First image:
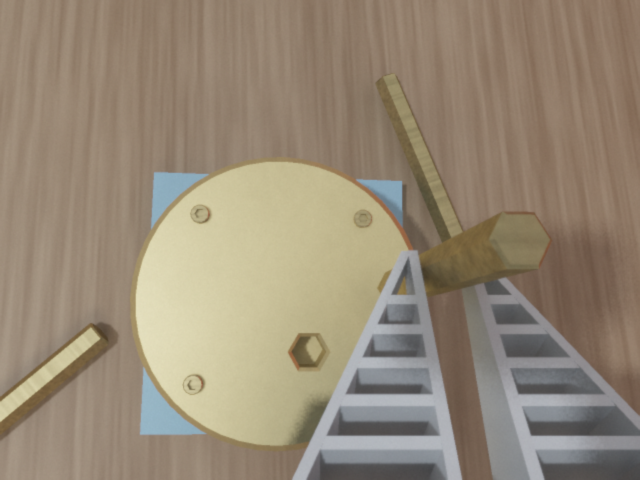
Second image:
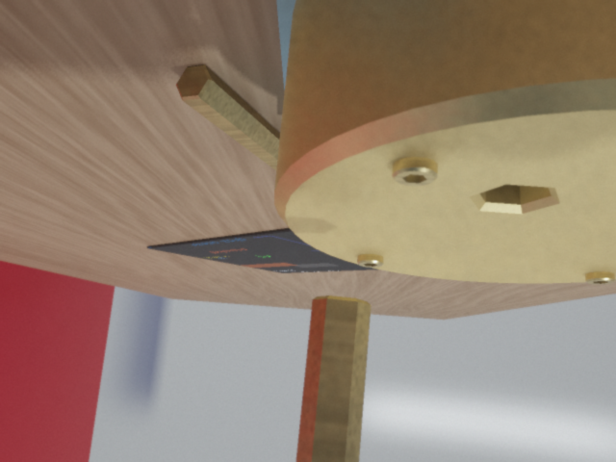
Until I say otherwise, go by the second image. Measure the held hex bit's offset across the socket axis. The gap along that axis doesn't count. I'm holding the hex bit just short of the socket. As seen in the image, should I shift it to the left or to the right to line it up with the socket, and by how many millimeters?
To the right, 22 mm
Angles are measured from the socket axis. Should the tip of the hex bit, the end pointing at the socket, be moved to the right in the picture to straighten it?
No
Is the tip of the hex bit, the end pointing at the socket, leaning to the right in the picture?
Yes
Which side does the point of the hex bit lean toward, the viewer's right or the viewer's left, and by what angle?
The viewer's right, 2°
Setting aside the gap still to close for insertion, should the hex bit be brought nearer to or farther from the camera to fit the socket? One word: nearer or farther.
nearer
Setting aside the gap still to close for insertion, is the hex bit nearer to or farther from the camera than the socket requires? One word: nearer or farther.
farther
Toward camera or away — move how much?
12 mm toward the camera.
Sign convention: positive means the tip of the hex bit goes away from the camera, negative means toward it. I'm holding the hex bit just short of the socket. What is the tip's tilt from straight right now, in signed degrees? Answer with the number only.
-3
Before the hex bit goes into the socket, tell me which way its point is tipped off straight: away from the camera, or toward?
Toward
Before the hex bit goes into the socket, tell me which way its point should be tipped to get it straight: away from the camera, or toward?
Away
